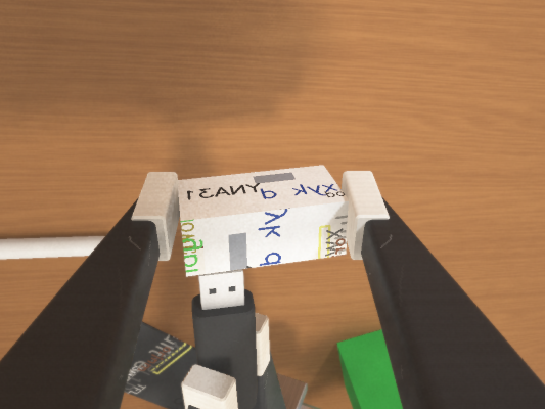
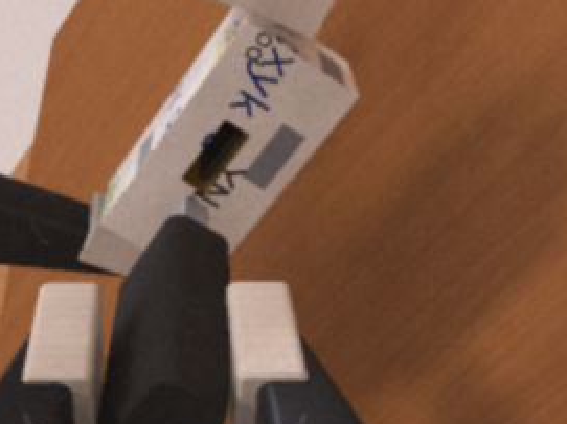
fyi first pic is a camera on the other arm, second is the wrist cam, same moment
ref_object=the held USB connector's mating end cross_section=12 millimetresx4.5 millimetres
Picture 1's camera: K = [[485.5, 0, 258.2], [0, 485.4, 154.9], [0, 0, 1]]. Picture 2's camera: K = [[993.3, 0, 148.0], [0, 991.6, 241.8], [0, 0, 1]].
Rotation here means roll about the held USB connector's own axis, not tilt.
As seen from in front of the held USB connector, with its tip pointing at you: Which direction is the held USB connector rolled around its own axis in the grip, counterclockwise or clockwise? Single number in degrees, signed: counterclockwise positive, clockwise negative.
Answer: 32
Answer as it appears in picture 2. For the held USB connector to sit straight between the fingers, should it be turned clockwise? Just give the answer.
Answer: no
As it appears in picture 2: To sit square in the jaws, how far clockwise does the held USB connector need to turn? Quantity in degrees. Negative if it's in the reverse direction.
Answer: -32
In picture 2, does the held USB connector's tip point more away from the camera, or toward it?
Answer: away
